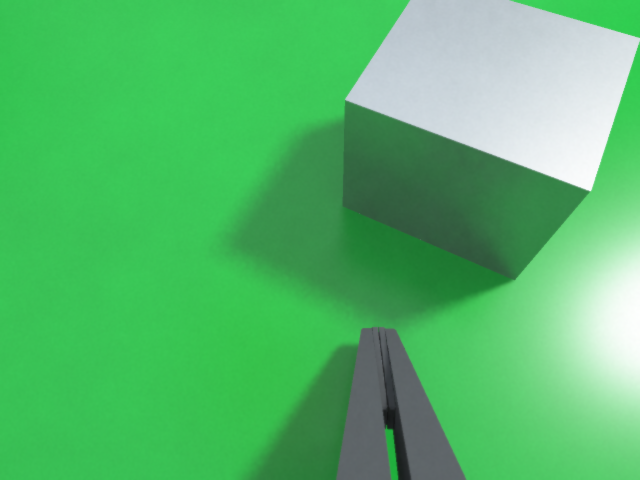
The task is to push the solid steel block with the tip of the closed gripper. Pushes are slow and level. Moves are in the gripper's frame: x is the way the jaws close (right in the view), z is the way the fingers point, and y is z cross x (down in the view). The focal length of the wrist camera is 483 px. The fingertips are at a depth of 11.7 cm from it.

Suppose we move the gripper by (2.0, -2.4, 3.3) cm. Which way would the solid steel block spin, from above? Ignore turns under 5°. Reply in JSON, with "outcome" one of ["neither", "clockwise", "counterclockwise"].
{"outcome": "neither"}

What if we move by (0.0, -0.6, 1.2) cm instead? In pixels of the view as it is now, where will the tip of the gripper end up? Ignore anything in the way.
(374, 289)

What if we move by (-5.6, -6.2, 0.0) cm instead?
(91, 69)
